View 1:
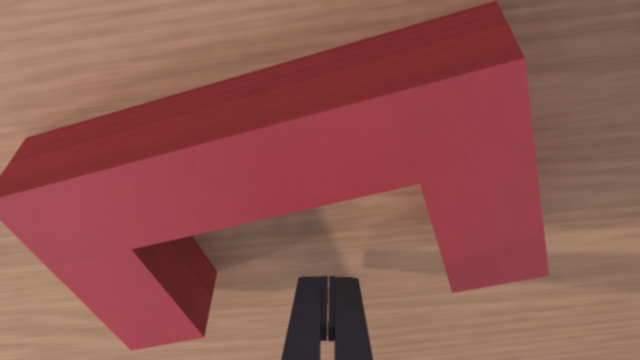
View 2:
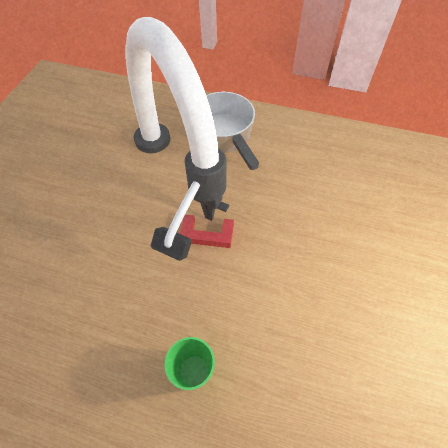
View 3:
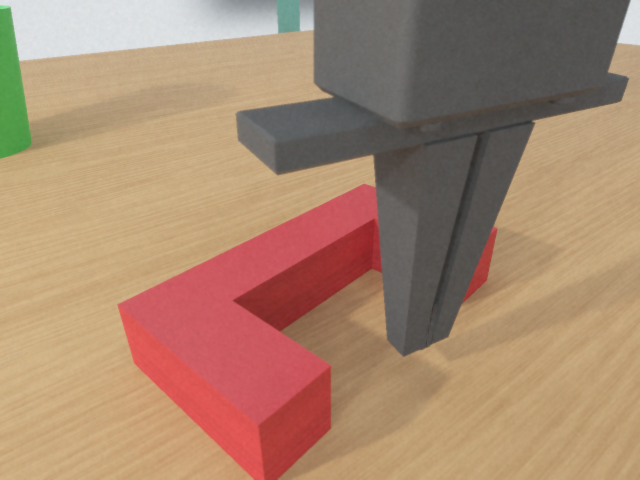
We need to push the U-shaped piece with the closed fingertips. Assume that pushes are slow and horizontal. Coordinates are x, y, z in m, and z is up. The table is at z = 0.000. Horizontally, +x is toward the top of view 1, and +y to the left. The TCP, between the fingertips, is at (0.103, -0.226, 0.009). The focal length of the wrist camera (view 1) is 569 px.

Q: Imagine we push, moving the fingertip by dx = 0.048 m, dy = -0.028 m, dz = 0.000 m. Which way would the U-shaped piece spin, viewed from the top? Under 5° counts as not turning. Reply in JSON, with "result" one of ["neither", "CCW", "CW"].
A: {"result": "CCW"}
